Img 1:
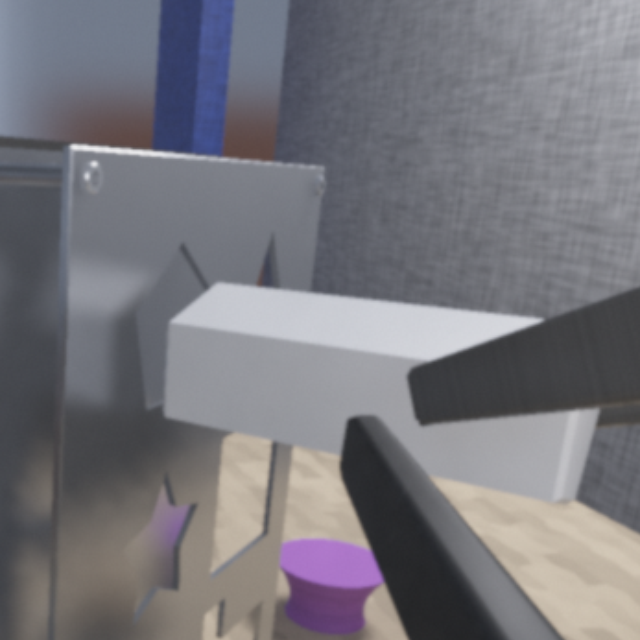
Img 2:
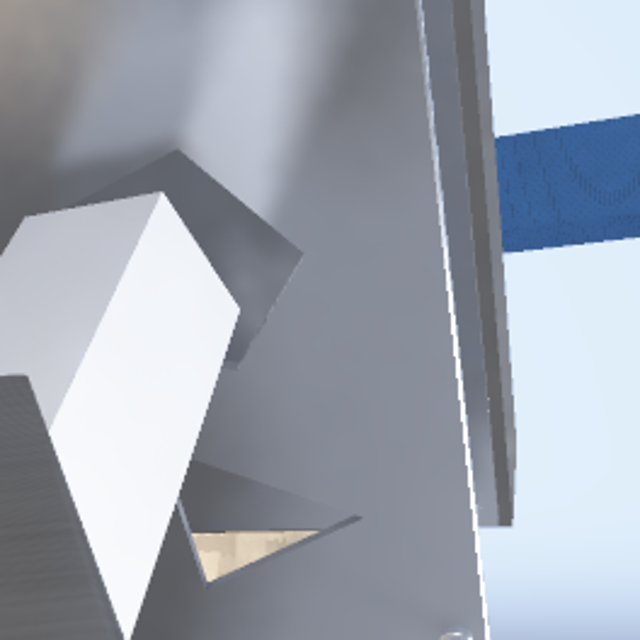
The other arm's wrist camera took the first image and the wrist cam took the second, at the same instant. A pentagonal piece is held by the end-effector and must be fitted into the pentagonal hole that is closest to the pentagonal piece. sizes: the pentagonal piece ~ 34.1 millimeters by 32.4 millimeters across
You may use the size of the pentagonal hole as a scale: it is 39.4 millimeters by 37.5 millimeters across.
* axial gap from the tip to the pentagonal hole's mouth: 7.1 mm
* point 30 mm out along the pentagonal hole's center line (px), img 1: [298, 349]
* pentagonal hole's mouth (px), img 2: [168, 272]
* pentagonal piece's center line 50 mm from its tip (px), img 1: [416, 396]
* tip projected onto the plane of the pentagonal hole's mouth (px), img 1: [169, 354]
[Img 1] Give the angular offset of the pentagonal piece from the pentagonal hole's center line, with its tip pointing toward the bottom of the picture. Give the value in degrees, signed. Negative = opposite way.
-0.3
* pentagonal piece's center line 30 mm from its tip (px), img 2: [65, 408]
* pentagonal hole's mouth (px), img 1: [176, 331]
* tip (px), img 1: [196, 358]
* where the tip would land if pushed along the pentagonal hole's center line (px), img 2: [132, 261]
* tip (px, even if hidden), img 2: [121, 288]
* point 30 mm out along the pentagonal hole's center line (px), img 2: [121, 399]
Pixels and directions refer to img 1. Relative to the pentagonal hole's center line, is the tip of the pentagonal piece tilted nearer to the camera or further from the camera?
further
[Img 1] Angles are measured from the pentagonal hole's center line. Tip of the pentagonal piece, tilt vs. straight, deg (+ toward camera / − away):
-3.7°
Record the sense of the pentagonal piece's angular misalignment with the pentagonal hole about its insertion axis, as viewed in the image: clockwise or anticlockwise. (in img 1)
clockwise
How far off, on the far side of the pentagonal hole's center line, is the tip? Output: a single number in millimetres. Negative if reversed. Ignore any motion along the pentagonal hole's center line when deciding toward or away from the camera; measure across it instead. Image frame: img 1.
-1.6
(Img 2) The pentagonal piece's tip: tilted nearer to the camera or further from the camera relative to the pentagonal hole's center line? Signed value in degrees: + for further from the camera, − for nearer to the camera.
3.3
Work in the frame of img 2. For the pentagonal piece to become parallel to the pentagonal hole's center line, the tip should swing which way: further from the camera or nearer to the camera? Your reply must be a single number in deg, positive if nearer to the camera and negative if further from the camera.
3.3
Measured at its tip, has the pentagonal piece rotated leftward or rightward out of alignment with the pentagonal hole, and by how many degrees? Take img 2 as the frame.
Rightward, 1.6°
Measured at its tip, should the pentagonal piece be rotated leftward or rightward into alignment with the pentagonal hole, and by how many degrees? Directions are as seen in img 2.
Leftward, 1.6°
